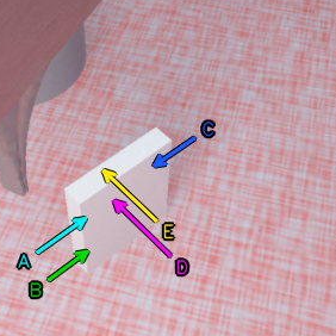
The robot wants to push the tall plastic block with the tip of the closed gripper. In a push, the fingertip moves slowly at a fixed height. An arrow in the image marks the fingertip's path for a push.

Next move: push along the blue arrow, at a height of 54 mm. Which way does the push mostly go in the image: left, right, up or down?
left

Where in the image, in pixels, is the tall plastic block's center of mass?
(120, 203)

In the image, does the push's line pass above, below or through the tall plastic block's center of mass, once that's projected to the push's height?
Through it

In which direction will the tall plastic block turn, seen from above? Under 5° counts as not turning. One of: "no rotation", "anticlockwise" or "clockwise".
no rotation
